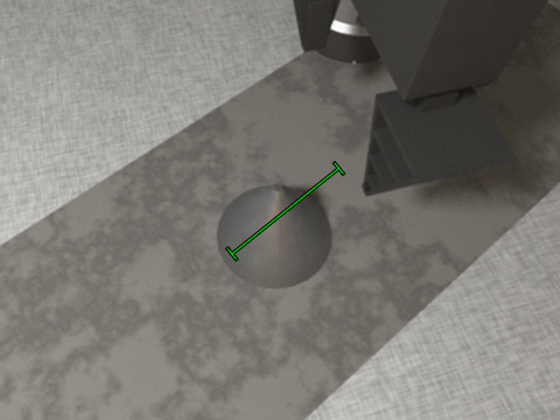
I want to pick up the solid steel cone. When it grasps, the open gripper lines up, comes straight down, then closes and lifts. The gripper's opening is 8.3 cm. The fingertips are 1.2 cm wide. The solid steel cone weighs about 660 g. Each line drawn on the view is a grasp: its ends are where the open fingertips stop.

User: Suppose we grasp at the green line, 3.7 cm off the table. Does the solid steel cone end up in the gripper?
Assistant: No
